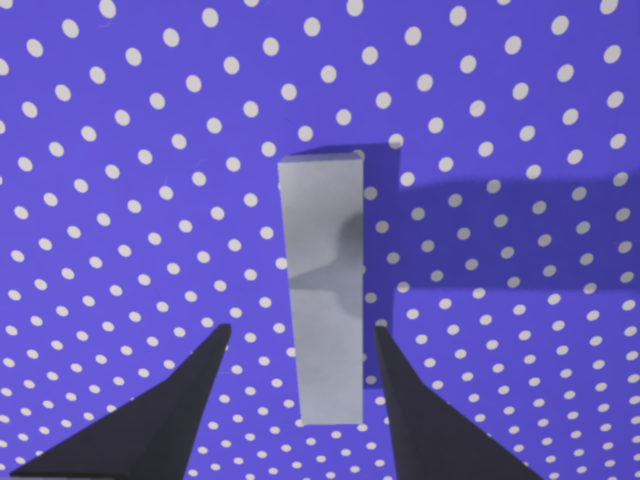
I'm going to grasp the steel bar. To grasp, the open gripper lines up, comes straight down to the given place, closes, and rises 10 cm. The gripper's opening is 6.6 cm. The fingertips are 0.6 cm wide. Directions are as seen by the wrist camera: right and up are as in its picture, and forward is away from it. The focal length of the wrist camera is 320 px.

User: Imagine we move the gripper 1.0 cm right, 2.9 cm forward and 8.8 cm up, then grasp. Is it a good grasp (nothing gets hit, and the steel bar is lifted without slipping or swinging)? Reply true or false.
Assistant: false

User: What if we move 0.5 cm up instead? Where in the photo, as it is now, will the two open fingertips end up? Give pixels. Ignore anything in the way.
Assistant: [231, 317] and [373, 318]

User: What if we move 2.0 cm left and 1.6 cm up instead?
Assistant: [188, 294] and [330, 296]

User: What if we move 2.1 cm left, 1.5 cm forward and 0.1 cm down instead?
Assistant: [197, 322] and [327, 324]

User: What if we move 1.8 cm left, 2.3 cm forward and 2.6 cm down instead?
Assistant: [209, 364] and [332, 366]
